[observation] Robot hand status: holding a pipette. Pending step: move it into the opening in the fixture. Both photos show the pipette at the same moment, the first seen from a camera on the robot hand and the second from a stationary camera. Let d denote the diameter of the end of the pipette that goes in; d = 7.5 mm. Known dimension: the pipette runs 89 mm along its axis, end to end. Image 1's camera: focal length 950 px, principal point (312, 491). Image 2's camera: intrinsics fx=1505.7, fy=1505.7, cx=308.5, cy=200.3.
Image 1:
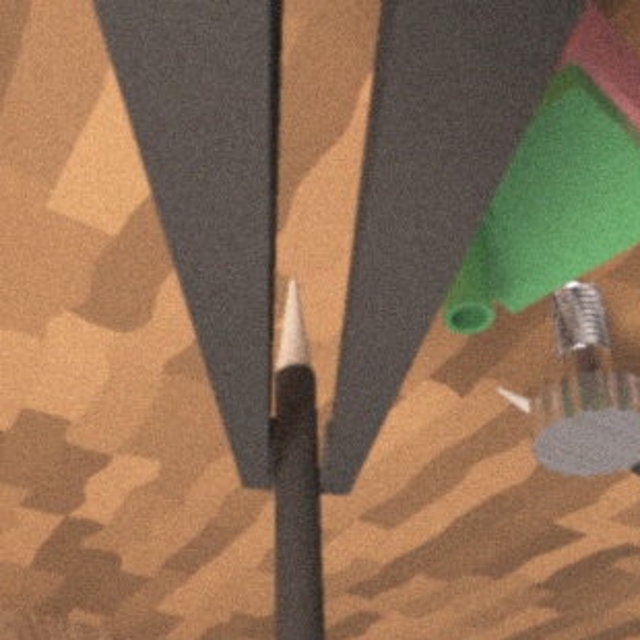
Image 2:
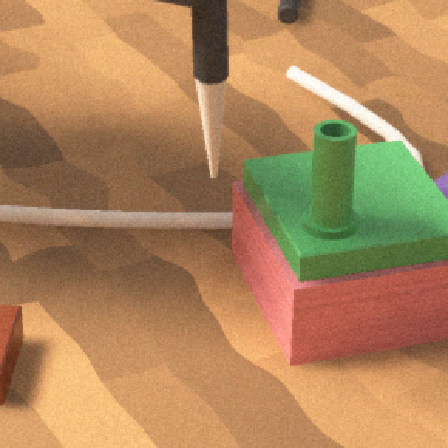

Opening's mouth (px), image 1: (468, 318)
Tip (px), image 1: (293, 281)
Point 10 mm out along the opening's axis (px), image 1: (471, 353)
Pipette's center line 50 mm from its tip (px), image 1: (297, 471)
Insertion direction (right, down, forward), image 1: [0.02, -0.87, 0.48]
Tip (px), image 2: (213, 176)
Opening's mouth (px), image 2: (335, 130)
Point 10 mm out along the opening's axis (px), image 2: (337, 96)
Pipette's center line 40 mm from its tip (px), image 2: (209, 24)
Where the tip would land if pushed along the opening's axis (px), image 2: (213, 180)
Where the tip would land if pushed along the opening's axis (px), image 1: (293, 277)
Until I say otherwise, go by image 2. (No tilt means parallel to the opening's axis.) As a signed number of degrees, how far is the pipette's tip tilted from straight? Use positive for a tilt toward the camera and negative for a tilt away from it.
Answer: +4.2°
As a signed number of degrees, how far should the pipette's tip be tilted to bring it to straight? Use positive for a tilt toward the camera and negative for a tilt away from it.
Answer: -4.2°
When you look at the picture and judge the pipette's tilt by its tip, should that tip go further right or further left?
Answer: The tip should go further left.
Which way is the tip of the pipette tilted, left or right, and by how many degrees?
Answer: Right, 2.0 degrees
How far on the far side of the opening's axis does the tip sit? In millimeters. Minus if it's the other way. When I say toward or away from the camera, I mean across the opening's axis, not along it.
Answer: -28.9
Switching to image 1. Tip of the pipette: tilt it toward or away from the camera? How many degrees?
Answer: Toward, 3.6°
